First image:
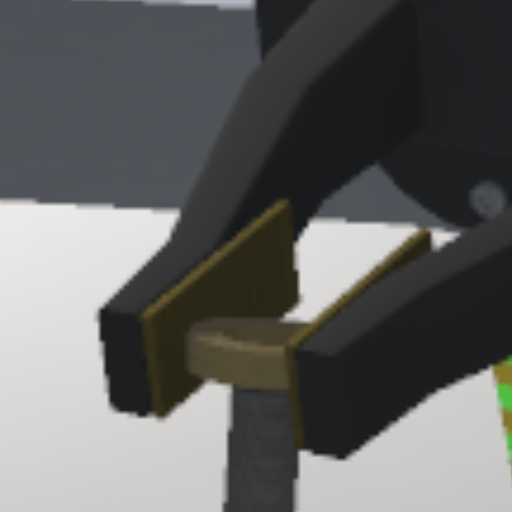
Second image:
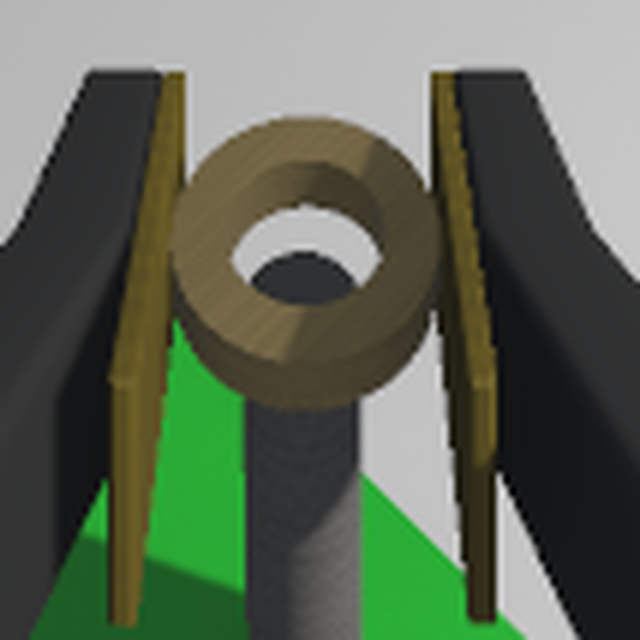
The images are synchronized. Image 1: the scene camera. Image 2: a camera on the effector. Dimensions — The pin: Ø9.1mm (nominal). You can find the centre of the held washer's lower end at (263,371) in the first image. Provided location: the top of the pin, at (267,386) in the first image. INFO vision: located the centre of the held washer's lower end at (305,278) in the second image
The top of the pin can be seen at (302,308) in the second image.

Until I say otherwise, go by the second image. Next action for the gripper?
It's lined up and straight, so guide it straight on.
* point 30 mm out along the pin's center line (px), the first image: (283,147)
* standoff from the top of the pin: 2.0 mm
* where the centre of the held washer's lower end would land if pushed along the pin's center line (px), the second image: (305,298)
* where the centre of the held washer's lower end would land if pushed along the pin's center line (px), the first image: (262,387)
